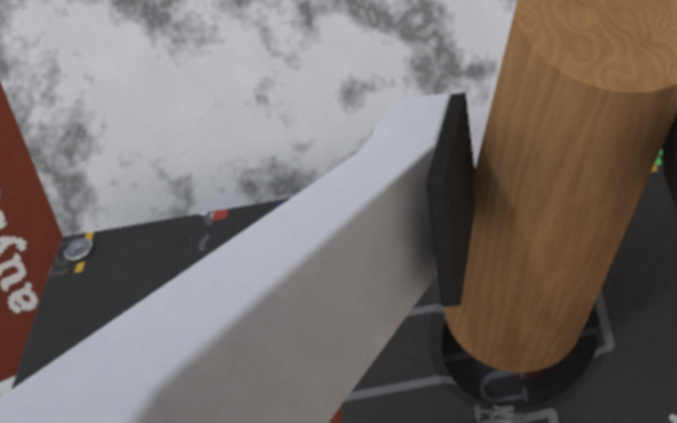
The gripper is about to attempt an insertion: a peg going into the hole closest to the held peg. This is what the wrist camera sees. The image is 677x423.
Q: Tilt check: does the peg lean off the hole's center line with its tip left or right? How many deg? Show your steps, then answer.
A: Tip at (514, 303)
50 mm back along its center line: (578, 116)
If it were straight, that would be at (480, 104)
The difference has a component of 93.3 px right
At about 6.82 px/mm, that's 93.3 / 6.82 = 13.7 mm
Its rear end leans asin(13.7 / 50) = 16° that way, so its tip points left
Answer: Left, 16°
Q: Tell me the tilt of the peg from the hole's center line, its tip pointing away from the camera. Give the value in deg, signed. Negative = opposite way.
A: 5
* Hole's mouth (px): (518, 326)
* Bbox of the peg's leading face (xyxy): [443, 242, 583, 372]
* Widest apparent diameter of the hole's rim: 162 px
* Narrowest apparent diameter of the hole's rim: 143 px
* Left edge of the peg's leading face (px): (444, 307)
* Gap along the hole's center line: 7.1 mm
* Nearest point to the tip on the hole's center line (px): (515, 303)
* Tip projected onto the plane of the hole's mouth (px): (518, 326)
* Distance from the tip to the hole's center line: 0.1 mm
